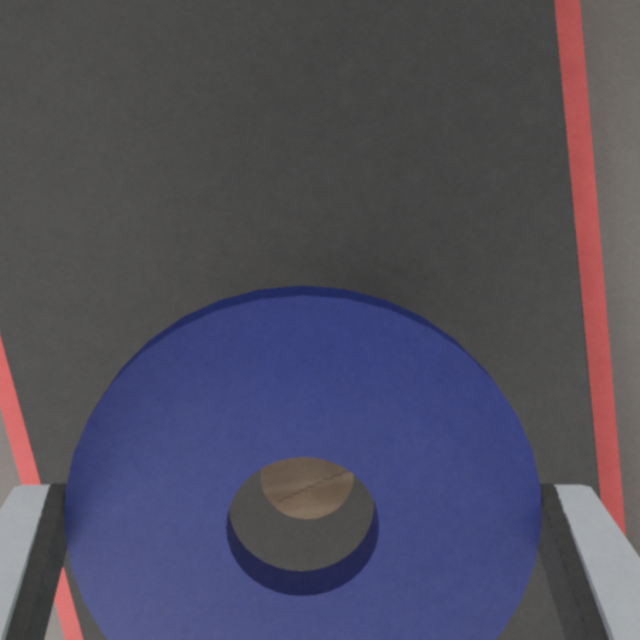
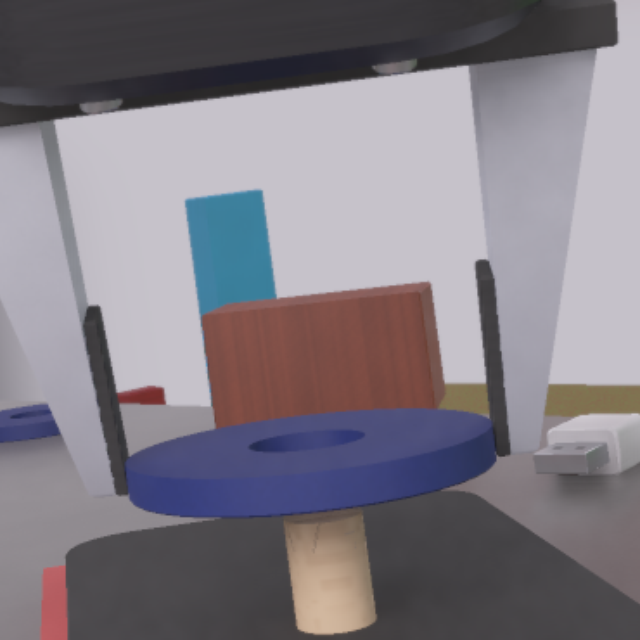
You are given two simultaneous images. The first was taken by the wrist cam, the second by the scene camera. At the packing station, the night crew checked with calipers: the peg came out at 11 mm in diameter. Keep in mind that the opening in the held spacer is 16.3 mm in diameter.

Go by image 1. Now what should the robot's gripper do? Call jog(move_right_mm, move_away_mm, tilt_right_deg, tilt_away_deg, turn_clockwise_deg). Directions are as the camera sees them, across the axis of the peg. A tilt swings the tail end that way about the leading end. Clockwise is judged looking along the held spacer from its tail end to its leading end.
jog(0.8, -0.9, 0, 0, 0)
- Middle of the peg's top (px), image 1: [307, 477]
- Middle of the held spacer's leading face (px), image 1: [301, 506]
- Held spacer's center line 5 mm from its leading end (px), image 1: [302, 528]
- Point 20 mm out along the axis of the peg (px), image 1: [313, 569]
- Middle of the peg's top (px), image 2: [322, 514]
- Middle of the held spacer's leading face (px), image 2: [311, 476]
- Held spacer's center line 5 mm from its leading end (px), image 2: [306, 440]
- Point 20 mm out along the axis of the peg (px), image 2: [303, 371]
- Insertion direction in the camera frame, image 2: [0.13, 0.99, -0.02]
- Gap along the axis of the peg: 6 mm
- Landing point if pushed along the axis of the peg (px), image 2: [316, 516]
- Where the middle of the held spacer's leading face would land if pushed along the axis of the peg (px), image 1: [300, 484]
